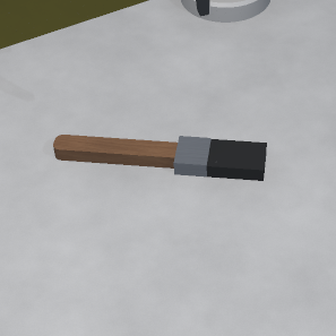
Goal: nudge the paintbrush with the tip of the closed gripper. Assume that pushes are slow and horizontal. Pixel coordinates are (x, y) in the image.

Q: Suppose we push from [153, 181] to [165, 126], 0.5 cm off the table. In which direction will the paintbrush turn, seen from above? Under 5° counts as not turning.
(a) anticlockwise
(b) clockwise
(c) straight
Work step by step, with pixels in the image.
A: In the image, it goes mostly up.
The center of mass is at [171, 154].
The push's line passes left of the center of mass.
Pushing up, left of the center of mass, turns it clockwise.
Answer: b
